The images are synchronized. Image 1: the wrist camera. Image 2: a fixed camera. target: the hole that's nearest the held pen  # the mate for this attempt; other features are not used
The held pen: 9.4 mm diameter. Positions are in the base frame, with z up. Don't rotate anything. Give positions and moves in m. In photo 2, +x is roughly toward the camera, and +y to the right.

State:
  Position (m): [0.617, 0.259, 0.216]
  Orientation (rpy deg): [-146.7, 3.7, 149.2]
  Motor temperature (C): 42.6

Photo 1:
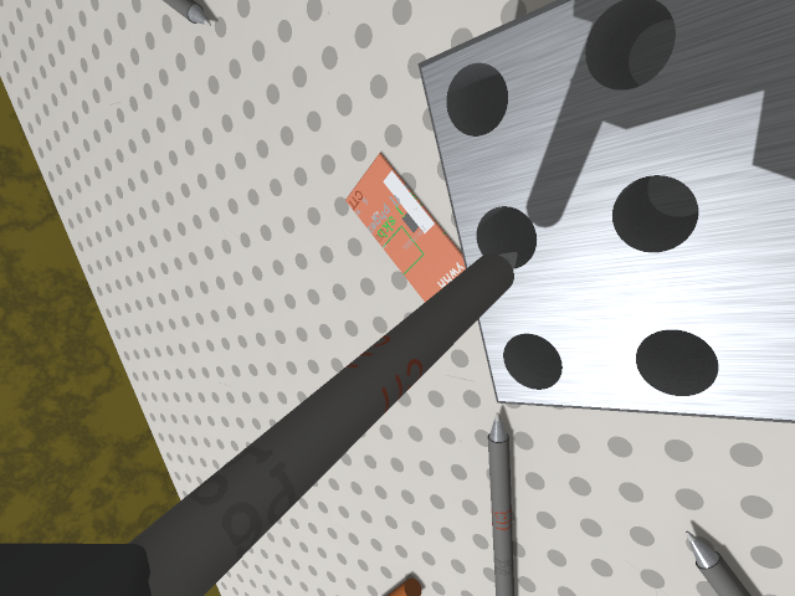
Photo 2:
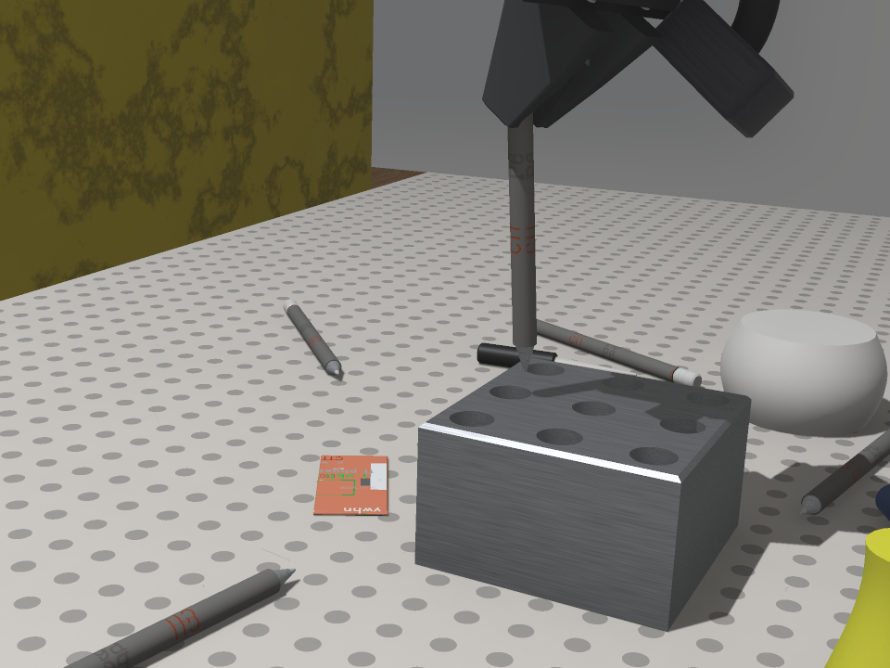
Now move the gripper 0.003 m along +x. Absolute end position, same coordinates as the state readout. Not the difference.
[0.620, 0.259, 0.216]
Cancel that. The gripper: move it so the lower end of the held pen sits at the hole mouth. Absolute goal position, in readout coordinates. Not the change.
[0.613, 0.253, 0.205]
